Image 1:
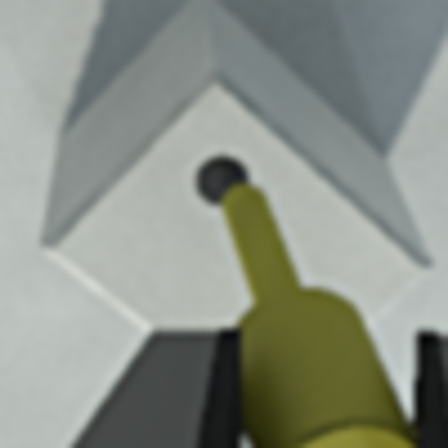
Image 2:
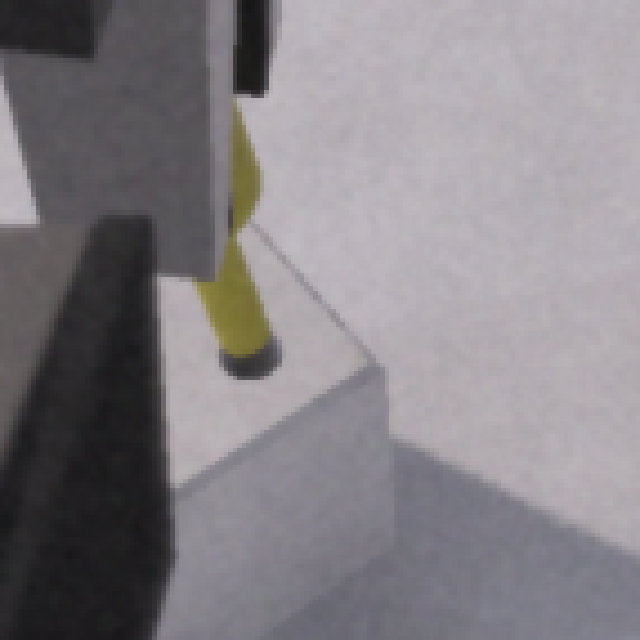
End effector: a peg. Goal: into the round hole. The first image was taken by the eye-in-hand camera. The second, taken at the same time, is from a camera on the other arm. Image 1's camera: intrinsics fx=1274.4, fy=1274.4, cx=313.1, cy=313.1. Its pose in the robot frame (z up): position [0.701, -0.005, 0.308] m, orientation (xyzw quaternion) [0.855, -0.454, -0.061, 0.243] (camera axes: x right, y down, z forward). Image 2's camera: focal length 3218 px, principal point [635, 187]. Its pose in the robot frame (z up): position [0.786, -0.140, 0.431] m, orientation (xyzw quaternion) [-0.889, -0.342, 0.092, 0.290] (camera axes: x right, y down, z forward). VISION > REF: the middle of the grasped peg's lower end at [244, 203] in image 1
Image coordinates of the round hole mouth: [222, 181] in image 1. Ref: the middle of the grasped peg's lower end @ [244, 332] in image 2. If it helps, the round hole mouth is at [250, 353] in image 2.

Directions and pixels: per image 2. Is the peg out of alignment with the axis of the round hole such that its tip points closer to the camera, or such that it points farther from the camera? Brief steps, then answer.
Tip at [244, 332]
10 mm back along its center line: [222, 280]
If it were straight, that would be at [236, 270]
The difference has a component of 7.1 px closer to the camera
At about 9.51 px/mm, that's 7.1 / 9.51 = 0.7 mm
Its back end leans asin(0.7 / 10) = 4° that way, so its tip points farther from the camera
=> farther

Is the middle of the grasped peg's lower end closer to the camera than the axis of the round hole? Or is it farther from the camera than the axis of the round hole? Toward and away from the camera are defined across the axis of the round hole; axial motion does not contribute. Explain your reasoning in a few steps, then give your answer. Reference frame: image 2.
Image 2: tip at [244, 332], round hole at [250, 353]
Image 1: tip at [244, 203], round hole at [222, 181]
Let g be the gap along the axis, d the offset away from image 2's camera, and s the offset to the right in image 2
s ≈ -0.4 mm
In image 2 it looks 1.9 mm out along the axis: 0.54 g + 0.84 d = 1.9
In image 1 it looks 1.9 mm across the axis (right is positive): -0.99 d - 0.17 s = 1.9
Solving: g = 6.4 mm, d = -1.9 mm
=> closer

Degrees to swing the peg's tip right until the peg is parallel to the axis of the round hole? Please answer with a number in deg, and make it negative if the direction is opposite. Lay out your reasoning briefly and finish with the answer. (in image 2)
Tip at [244, 332]
10 mm back along its center line: [222, 280]
If it were straight, that would be at [236, 270]
The difference has a component of 14.8 px left
At about 11.58 px/mm, that's 14.8 / 11.58 = 1.3 mm
Its back end leans asin(1.3 / 10) = 7° that way, so its tip points right
=> -7

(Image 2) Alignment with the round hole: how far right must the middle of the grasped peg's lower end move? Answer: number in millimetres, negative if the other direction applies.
0.4
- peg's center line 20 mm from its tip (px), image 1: [283, 309]
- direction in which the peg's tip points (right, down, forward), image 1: [-0.22, -0.55, 0.81]
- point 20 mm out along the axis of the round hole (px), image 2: [236, 229]
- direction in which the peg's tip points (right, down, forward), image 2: [0.08, 0.50, 0.86]
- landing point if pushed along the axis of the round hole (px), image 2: [248, 370]
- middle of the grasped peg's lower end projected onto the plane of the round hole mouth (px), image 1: [240, 179]
